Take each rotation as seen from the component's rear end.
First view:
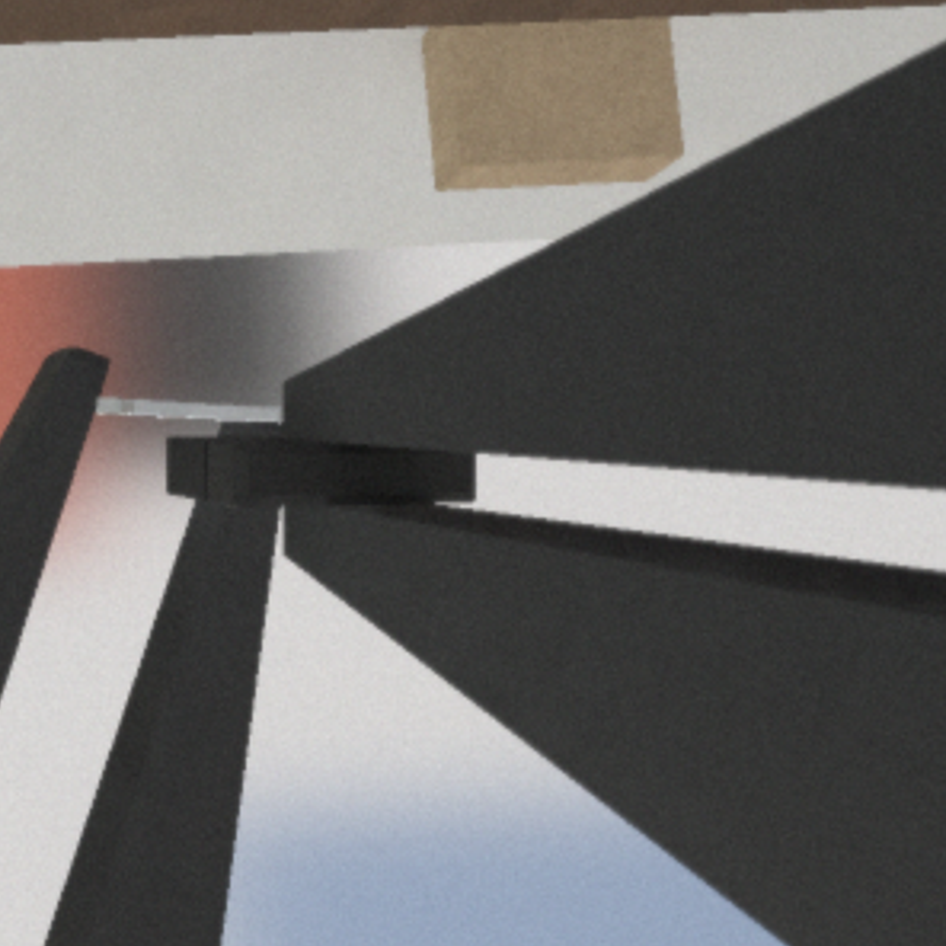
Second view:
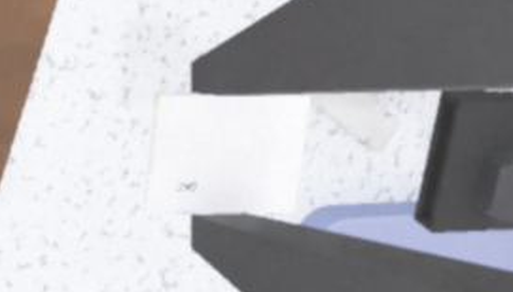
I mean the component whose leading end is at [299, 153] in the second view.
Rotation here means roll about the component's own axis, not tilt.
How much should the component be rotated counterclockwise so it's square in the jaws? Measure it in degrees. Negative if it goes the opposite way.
+16
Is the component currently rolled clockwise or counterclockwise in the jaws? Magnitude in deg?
Clockwise, 16 degrees
